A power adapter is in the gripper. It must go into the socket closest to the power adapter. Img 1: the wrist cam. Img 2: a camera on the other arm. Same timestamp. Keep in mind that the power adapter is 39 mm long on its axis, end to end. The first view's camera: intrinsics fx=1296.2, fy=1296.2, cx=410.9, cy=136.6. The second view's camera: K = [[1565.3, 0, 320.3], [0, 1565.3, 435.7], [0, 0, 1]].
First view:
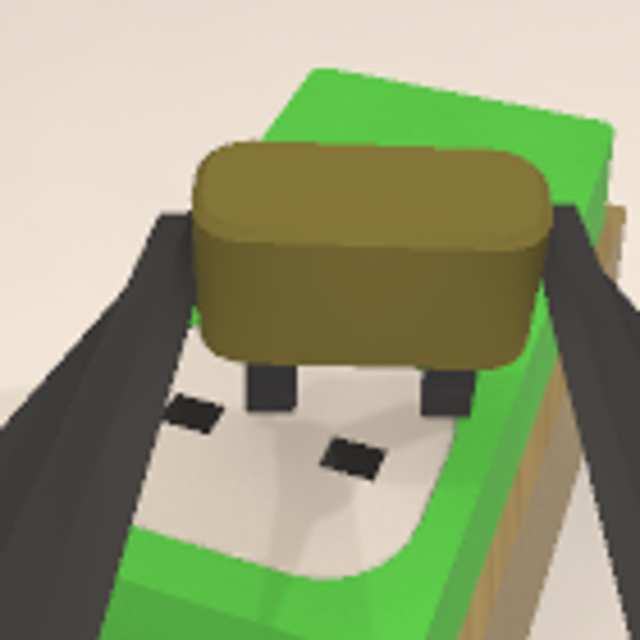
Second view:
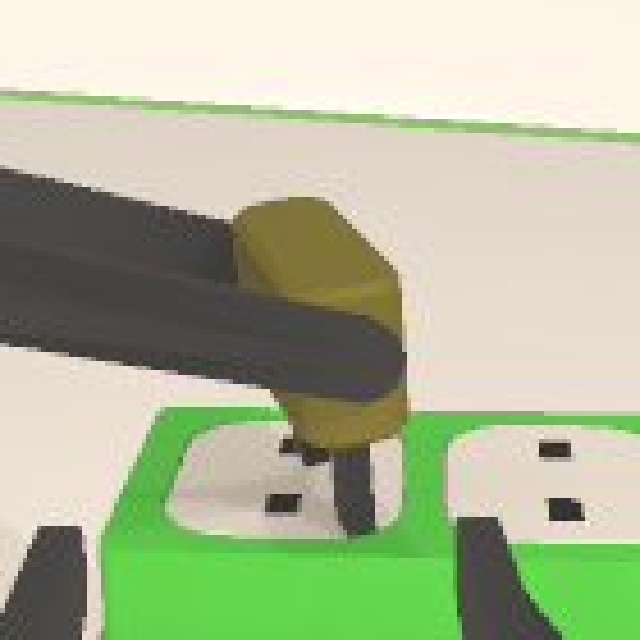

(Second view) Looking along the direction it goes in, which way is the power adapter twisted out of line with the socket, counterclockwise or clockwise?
It's twisted 21° counterclockwise out of line.
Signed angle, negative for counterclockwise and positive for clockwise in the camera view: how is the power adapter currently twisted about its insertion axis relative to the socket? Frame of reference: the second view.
-21°
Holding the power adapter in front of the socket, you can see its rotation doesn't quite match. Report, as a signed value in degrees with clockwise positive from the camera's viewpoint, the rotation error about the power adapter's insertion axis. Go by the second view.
-21 degrees
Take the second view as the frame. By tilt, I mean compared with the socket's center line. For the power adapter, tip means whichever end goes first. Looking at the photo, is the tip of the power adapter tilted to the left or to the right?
To the right.
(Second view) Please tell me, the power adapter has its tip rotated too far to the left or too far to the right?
Too far to the right.
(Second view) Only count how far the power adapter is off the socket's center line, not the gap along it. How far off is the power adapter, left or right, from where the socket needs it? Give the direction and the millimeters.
6 mm right
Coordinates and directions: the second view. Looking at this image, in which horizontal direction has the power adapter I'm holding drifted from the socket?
To the right.
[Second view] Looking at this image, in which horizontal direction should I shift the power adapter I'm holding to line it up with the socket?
To the left.
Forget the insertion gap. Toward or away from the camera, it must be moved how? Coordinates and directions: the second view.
Away from the camera
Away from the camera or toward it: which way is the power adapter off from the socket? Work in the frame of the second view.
toward
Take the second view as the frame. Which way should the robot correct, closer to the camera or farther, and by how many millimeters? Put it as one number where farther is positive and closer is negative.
+9 mm
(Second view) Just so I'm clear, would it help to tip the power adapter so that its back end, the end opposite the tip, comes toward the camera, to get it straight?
No
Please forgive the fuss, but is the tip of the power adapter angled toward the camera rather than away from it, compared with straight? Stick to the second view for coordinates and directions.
No
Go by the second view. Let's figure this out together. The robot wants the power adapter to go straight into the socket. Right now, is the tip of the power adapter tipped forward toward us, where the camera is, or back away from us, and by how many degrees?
Back away from us, 6 degrees.
